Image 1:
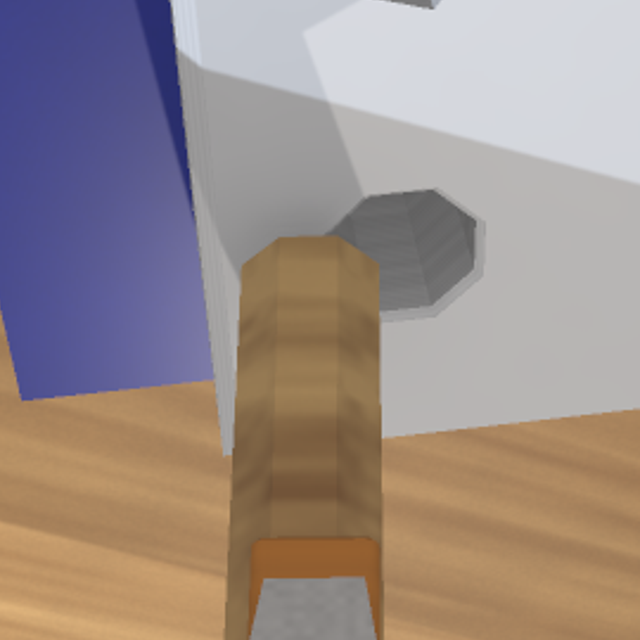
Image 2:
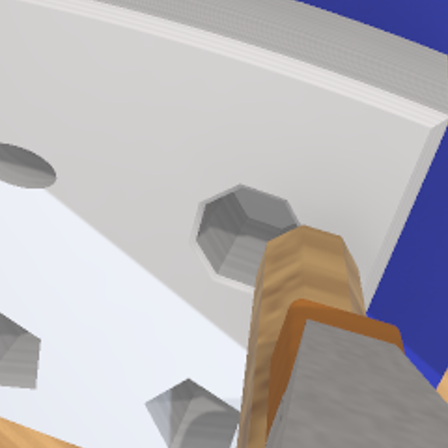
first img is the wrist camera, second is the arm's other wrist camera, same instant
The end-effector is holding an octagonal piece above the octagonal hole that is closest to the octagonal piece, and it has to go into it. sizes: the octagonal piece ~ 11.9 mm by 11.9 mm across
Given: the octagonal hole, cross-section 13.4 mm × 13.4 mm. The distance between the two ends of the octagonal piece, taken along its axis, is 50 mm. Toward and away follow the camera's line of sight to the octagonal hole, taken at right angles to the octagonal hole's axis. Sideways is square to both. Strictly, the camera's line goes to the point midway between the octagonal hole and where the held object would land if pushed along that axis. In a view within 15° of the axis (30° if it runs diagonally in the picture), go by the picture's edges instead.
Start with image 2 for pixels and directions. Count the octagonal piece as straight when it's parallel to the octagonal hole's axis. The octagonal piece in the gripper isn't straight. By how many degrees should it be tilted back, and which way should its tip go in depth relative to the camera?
8°, tip toward the camera

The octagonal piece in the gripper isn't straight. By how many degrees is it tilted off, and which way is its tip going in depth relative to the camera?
8°, tip away from the camera

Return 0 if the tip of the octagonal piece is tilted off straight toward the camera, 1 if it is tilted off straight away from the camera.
1

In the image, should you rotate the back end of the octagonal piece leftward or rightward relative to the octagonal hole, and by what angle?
Leftward, 7°

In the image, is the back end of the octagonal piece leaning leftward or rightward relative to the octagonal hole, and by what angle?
Rightward, 7°

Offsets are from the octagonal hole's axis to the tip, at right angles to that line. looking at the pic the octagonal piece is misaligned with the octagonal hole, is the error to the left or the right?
to the right
